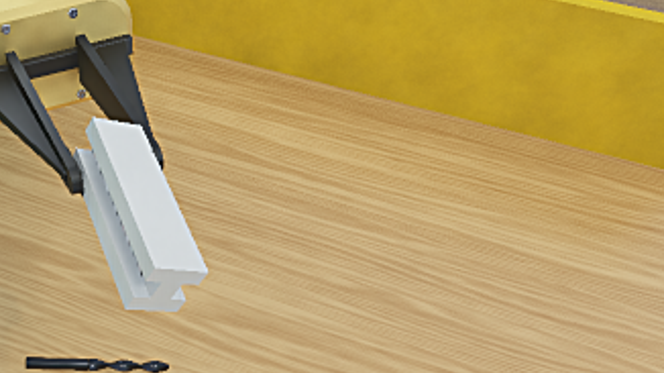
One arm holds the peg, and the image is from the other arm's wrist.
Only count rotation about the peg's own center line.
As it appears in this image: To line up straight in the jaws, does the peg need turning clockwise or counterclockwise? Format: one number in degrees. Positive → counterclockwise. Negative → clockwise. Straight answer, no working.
26
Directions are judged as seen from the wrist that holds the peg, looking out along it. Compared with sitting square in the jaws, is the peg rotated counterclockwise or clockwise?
Counterclockwise
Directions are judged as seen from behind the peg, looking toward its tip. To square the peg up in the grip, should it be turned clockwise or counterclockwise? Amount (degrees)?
Clockwise, 26°
